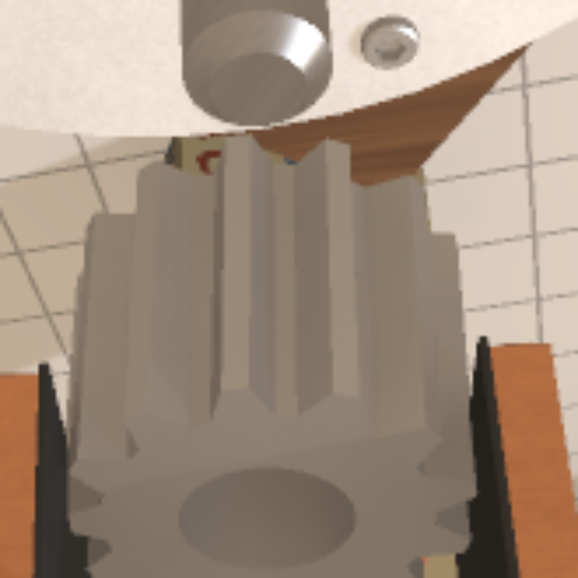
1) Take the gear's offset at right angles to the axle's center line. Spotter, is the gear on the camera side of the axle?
No

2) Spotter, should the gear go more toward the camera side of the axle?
Yes

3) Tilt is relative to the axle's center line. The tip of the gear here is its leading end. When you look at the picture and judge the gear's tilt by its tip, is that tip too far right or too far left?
The tip is too far right.

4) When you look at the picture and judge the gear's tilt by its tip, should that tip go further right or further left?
The tip should go further left.

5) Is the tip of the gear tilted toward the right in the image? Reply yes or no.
yes

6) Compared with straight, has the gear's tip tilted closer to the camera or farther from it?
Farther from the camera.

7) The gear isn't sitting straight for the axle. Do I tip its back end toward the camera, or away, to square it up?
Away
